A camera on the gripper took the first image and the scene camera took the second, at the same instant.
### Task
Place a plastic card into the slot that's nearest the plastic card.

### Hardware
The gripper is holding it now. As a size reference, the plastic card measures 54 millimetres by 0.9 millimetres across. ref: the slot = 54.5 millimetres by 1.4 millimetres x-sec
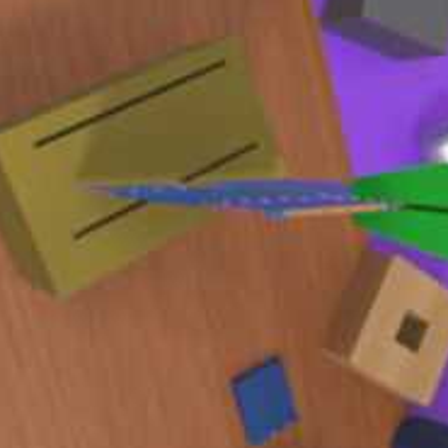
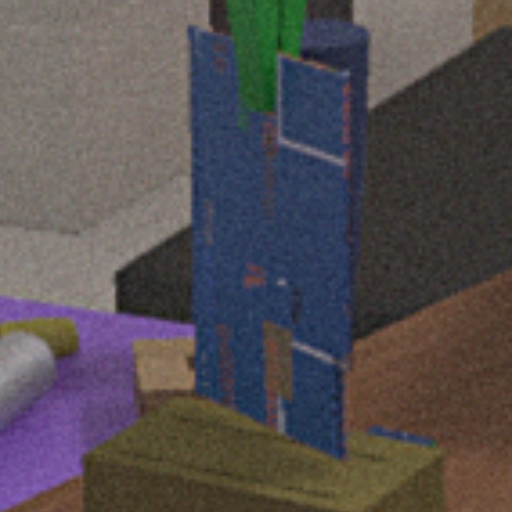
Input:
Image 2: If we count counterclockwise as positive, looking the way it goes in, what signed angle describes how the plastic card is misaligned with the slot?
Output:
-22°

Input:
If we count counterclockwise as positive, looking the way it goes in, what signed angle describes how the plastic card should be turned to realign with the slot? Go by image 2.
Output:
22°

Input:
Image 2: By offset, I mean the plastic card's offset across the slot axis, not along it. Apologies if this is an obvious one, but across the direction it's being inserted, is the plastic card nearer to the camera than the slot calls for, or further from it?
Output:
further

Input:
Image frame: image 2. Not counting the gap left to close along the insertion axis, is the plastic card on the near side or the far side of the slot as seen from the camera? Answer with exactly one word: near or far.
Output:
far

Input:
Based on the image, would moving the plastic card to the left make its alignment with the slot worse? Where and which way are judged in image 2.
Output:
Yes

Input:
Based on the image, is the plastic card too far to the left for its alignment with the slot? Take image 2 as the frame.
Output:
Yes
